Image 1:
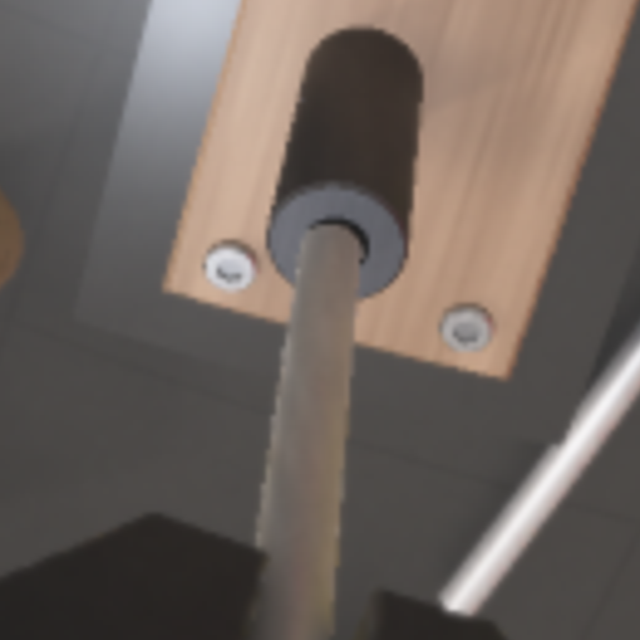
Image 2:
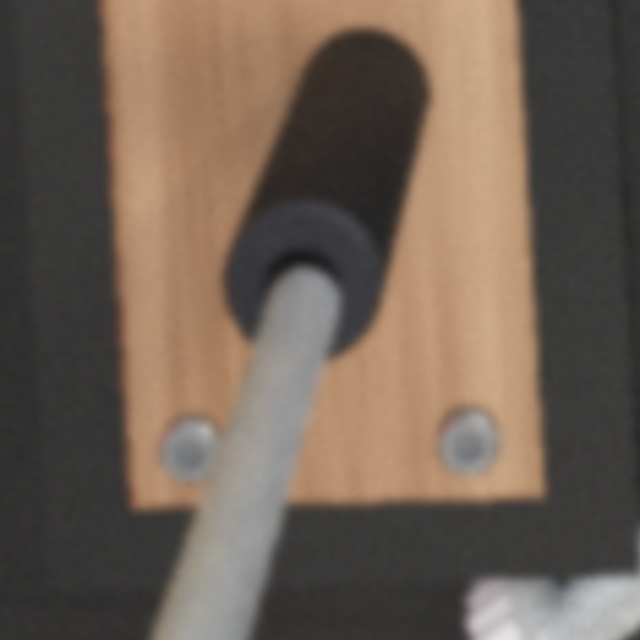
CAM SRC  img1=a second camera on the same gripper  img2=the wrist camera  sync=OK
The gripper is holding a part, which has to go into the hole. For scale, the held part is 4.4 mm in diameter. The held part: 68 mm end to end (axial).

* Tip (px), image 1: (330, 250)
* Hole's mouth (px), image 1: (336, 245)
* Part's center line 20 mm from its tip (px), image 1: (314, 386)
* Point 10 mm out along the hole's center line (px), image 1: (325, 313)
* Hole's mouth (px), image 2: (301, 286)
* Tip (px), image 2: (304, 302)
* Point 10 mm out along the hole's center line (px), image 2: (274, 371)
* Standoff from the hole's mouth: 1.5 mm
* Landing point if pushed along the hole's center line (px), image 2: (308, 290)
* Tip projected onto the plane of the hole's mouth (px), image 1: (332, 240)
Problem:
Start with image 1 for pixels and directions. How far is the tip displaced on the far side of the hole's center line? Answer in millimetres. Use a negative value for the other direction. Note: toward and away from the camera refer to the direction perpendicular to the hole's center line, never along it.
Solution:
-0.4
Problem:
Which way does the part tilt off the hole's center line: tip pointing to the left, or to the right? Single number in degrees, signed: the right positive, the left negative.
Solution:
-1
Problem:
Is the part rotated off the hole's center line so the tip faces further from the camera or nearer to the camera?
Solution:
Further
